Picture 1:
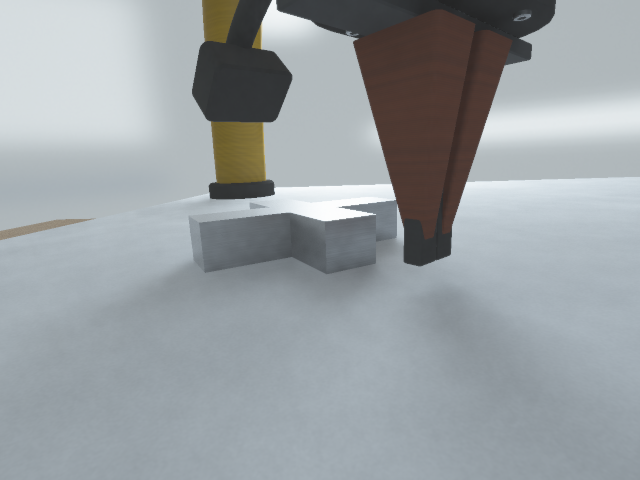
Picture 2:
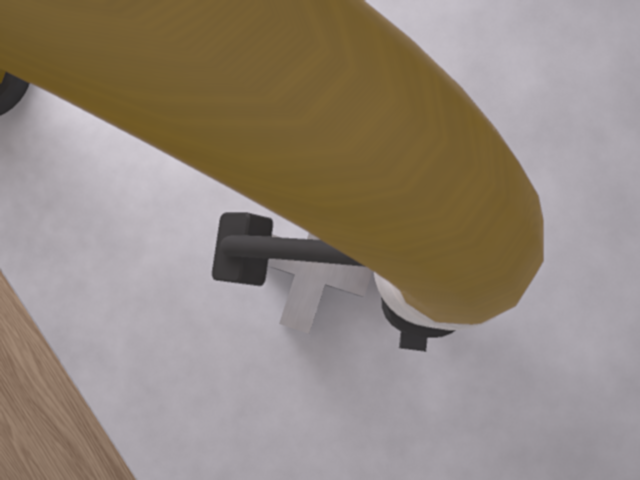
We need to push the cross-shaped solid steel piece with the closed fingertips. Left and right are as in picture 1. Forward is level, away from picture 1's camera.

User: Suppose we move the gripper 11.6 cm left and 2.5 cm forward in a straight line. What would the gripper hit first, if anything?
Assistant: The cross-shaped solid steel piece
